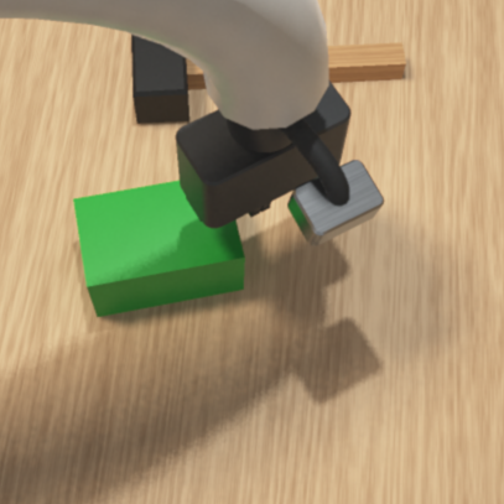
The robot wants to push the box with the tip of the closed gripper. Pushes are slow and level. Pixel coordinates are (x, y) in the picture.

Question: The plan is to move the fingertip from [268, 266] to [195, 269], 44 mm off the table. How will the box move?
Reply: It slides, and turns clockwise by about 10° (seen from above).
